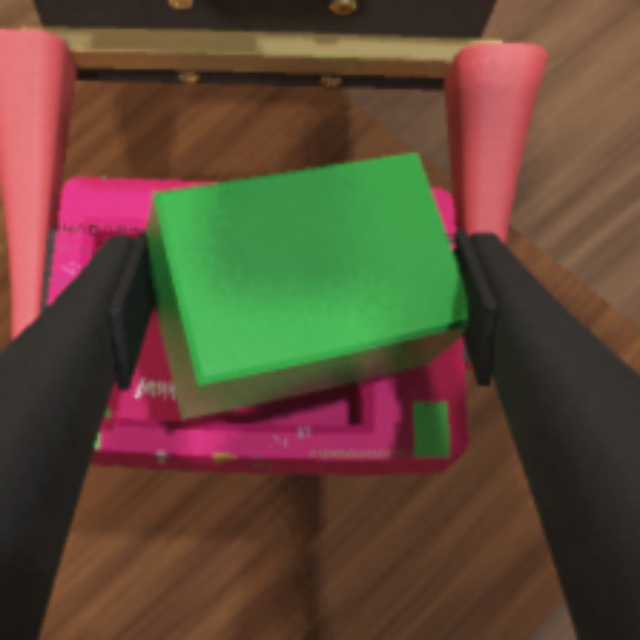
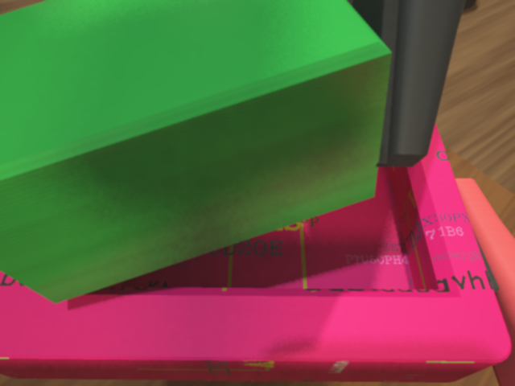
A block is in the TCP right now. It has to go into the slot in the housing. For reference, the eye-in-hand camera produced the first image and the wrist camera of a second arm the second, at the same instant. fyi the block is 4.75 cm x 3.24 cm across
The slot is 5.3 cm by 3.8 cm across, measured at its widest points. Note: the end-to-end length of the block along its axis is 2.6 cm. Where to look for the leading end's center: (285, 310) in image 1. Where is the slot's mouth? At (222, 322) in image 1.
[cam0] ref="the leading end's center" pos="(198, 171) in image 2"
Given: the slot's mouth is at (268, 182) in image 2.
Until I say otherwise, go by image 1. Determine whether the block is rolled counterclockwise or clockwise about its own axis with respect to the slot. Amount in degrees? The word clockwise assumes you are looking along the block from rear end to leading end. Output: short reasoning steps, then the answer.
Across its leading end, its midline runs from (265, 235) to (308, 388)
Matched to the slot, that would run from (287, 235) to (284, 390)
So it's rolled about 16° counterclockwise
Final answer: Counterclockwise, 16 degrees
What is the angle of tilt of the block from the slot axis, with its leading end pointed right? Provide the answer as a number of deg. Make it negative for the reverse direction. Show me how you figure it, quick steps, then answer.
Leading end at (285, 310)
20 mm back along its center line: (310, 271)
If it were straight, that would be at (290, 268)
The difference has a component of 20.2 px right
At about 6.02 px/mm, that's 20.2 / 6.02 = 3.4 mm
Its rear end leans asin(3.4 / 20) = 10° that way, so its leading end points left
Final answer: -10
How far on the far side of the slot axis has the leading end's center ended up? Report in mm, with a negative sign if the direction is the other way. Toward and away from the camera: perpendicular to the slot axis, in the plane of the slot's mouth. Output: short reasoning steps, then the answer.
Image 1: leading end at (285, 310), slot at (222, 322)
Image 2: leading end at (198, 171), slot at (268, 182)
Let g be the gap along the axis, d the offset away from image 1's camera, and s the offset to the right in image 1
s ≈ 11.9 mm
In image 1 it looks 1.3 mm out along the axis: 0.33 g + 0.94 d - 0.09 s = 1.3
In image 2 it looks 1.5 mm out along the axis: 0.59 g - 0.81 d - 0.04 s = 1.5
Solving: g = 4.6 mm, d = 0.9 mm
Final answer: +0.9
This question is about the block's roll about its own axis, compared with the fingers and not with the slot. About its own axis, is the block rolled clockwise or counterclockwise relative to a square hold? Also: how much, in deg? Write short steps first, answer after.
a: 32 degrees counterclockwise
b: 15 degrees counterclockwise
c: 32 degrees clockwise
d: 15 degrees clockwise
Across its leading end, its midline runs from (265, 235) to (308, 388)
Square in the fingers, that would run from (285, 234) to (286, 390)
So it's rolled about 15° counterclockwise
Final answer: b
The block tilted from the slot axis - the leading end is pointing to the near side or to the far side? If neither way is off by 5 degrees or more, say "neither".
neither
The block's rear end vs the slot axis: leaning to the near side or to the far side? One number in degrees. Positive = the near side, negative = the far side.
+1
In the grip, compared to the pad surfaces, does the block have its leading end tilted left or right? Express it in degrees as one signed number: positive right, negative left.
-13
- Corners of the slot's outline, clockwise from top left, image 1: (93, 225), (360, 235), (363, 423), (74, 412)
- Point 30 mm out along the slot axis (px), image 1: (217, 259)
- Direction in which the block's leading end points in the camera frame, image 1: [-0.23, 0.50, 0.84]
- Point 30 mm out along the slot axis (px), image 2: (273, 30)
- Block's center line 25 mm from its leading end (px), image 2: (136, 39)
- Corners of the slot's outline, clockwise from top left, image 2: (139, 107), (396, 109), (444, 284), (94, 281)
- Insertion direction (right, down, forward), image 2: [0.00, 0.57, 0.82]
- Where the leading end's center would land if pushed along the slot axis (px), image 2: (201, 187)
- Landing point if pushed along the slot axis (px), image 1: (285, 318)
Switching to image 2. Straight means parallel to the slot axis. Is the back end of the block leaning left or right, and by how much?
Left, 10°
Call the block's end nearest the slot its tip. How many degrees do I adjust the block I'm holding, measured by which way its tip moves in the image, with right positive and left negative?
-10°
